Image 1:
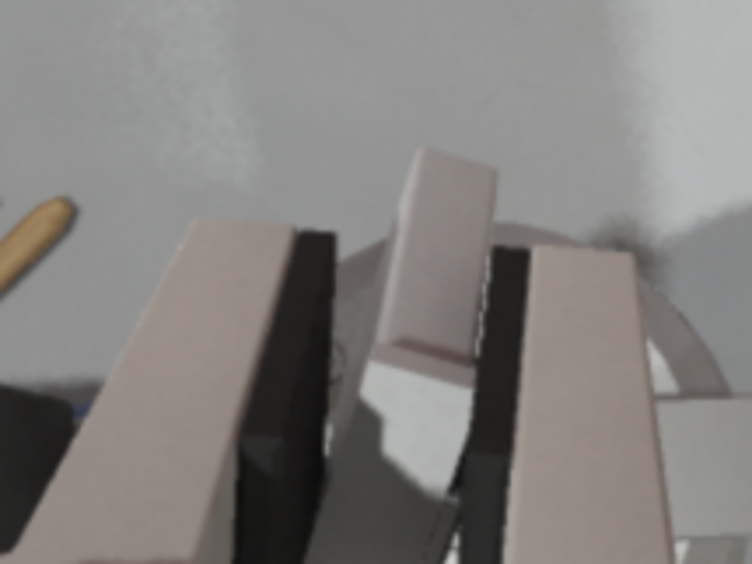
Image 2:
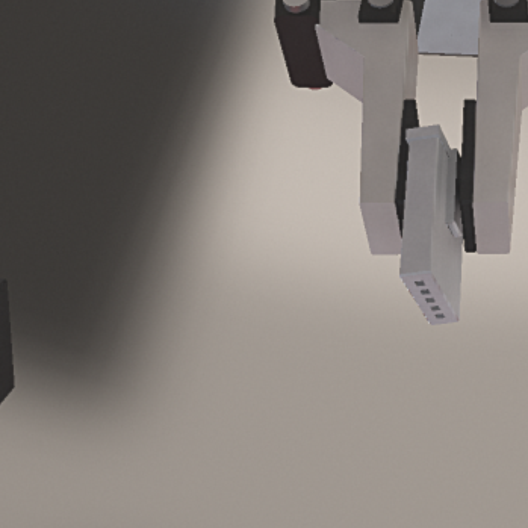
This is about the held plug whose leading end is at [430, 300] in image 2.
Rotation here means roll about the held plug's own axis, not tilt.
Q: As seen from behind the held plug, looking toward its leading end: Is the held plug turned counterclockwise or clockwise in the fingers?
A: clockwise
